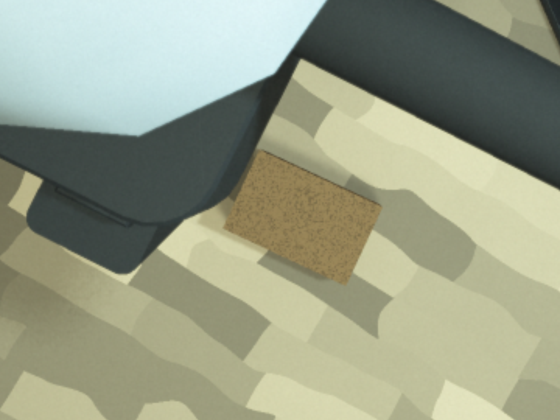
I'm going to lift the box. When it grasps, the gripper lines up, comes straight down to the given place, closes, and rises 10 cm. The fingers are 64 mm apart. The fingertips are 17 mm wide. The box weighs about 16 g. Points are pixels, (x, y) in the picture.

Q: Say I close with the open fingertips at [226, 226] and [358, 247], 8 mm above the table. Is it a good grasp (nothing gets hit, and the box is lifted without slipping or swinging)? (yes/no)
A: no
